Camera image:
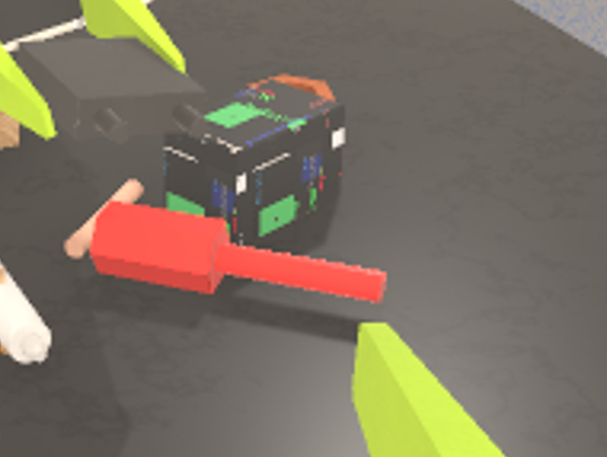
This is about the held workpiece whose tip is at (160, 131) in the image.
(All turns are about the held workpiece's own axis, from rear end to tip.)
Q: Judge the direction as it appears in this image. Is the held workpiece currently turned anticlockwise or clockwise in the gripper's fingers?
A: clockwise
